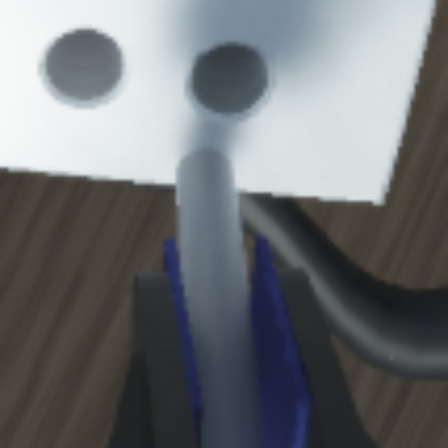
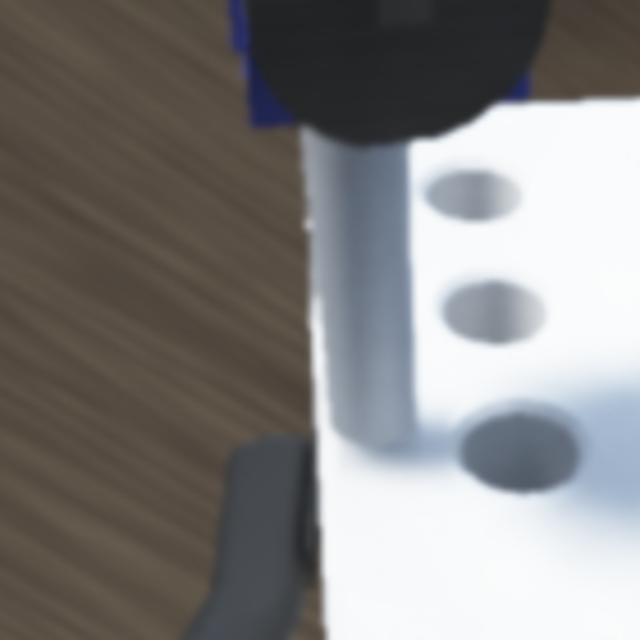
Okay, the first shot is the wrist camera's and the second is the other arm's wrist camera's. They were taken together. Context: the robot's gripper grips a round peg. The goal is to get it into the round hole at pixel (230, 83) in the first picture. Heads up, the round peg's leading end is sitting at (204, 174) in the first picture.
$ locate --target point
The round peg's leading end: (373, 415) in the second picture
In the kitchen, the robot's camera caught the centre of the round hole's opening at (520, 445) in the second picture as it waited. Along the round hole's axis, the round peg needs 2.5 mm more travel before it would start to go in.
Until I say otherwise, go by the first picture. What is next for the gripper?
Swing the round peg's tail end 2° to the right, pivoting on its tip. Shift the round peg 5 mm to the right and 10 mm nearer to the camera. Then guide it straight in.
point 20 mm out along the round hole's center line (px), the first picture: (252, 176)
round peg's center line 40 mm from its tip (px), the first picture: (224, 417)
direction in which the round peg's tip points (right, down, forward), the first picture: [0.06, -0.42, 0.90]
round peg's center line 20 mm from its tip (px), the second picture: (358, 177)
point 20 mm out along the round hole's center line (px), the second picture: (533, 220)
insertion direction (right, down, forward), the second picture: [0.00, 0.70, 0.71]
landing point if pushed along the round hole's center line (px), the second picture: (374, 440)
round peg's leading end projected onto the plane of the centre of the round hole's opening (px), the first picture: (203, 162)
